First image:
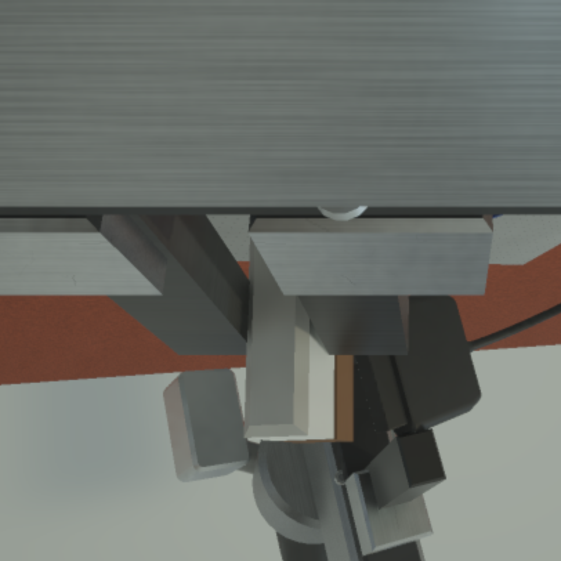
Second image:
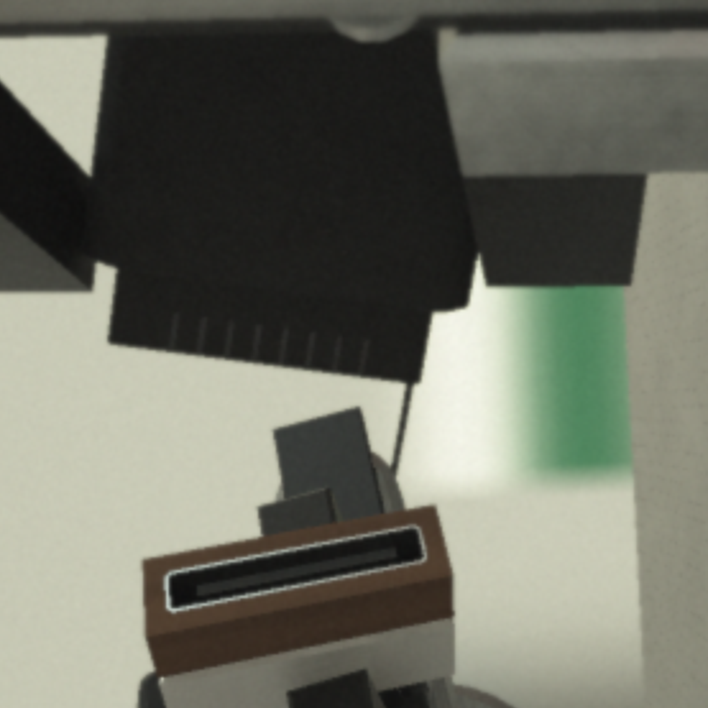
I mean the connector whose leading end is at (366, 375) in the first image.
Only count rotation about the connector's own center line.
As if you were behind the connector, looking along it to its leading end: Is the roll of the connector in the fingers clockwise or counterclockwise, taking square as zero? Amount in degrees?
counterclockwise, 10°

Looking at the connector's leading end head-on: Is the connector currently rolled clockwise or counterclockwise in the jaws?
clockwise

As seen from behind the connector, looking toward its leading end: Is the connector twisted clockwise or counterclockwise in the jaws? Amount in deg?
counterclockwise, 10°
